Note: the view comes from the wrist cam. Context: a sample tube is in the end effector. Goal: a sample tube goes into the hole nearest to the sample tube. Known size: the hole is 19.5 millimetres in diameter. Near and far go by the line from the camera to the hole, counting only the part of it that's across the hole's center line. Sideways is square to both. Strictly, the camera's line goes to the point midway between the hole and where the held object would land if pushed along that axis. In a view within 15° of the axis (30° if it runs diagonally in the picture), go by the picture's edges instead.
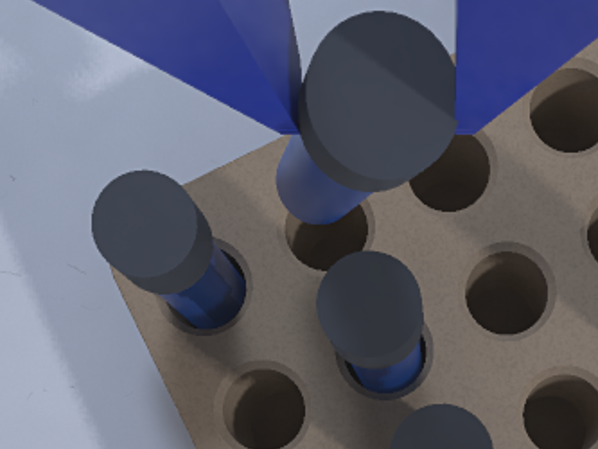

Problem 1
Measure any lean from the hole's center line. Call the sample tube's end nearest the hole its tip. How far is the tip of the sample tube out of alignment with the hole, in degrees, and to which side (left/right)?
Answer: 7 degrees, left

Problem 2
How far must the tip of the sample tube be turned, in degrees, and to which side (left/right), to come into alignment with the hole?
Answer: 7 degrees, right

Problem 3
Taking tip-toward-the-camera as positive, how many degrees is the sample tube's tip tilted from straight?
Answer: -15 degrees

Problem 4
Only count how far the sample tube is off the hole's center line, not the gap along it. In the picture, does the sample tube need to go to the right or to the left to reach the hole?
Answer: It needs to go to the left.
